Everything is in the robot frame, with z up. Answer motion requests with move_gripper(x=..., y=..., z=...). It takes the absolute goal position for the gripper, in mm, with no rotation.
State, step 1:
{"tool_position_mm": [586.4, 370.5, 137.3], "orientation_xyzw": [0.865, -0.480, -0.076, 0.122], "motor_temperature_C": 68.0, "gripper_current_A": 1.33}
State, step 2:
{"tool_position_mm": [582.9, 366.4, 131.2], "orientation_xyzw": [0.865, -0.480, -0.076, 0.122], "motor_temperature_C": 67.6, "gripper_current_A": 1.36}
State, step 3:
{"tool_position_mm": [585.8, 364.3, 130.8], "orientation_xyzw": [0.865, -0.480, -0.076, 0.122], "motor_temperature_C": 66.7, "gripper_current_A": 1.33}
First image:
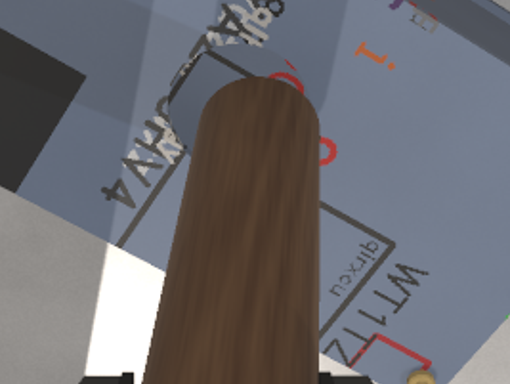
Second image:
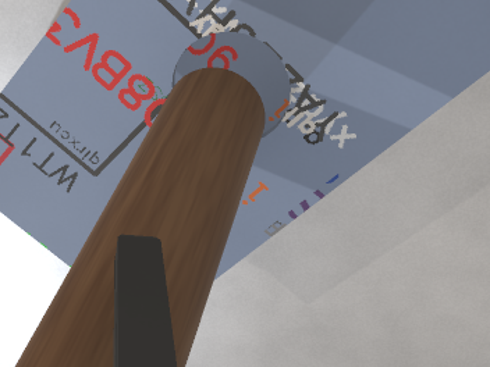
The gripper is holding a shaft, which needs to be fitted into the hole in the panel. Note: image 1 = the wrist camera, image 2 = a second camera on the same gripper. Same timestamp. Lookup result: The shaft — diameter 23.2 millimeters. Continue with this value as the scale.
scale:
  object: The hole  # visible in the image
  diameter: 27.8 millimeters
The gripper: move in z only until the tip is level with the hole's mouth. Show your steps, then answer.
Now at [585.8, 364.3, 130.8]
Move by [0.0, 0.0, -6.3]
x: 585.8 + 0.0 = 585.8
y: 364.3 + 0.0 = 364.3
z: 130.8 - 6.3 = 124.5
Final answer: move_gripper(x=585.8, y=364.3, z=124.5)
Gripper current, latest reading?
1.33 A
